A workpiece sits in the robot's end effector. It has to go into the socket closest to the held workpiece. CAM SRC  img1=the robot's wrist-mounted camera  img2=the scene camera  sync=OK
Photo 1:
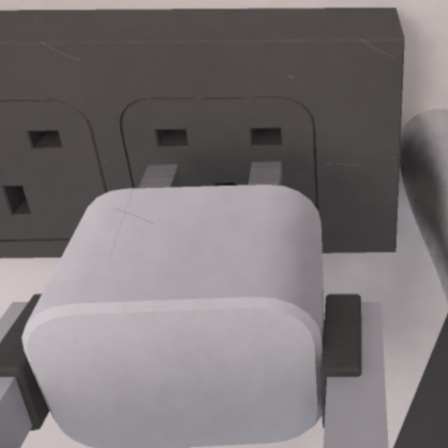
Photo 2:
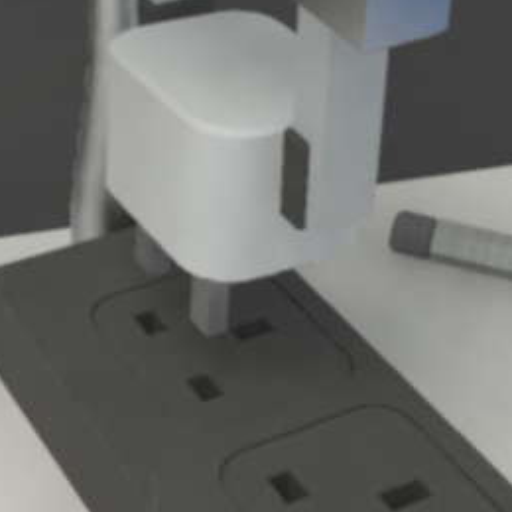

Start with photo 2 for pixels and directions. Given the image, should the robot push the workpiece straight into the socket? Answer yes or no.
No. Tilt the workpiece's tail end 3 degrees toward the viewer, pivoting on its tip. Move the workpiece 1.7 mm toward the viewer. Then slide it straight in.
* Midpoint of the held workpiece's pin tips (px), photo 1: x=221, y=204
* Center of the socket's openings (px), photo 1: x=223, y=172
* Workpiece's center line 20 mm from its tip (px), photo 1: x=207, y=267
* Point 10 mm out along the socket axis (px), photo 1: x=216, y=196
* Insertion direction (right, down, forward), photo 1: [-0.03, -0.48, 0.87]
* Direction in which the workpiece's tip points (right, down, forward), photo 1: [-0.05, -0.52, 0.85]
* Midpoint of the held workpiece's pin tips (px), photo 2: x=222, y=284
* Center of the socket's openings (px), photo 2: x=219, y=338
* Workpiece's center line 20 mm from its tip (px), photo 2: x=228, y=195
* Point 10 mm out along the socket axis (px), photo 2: x=221, y=298
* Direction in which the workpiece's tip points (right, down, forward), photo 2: [-0.04, 0.86, 0.51]
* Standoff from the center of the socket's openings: 12.0 mm
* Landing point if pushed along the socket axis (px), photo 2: x=220, y=333
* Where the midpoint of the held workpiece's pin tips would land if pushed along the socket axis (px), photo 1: x=230, y=175
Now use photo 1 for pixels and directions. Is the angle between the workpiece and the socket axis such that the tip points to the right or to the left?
Left
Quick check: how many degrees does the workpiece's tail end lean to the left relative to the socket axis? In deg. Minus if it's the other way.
-2
